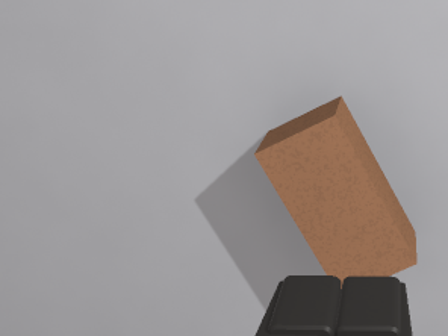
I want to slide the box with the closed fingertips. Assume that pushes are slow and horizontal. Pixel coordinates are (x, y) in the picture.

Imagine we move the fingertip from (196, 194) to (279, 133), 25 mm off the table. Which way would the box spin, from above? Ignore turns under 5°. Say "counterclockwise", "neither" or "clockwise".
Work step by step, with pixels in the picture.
In the picture, it goes mostly right.
The center of mass is at (340, 196). Projected to the push's height, it's at (338, 205).
The push's line passes above the center of mass.
Pushing right, above the center of mass, turns it clockwise.
Answer: clockwise
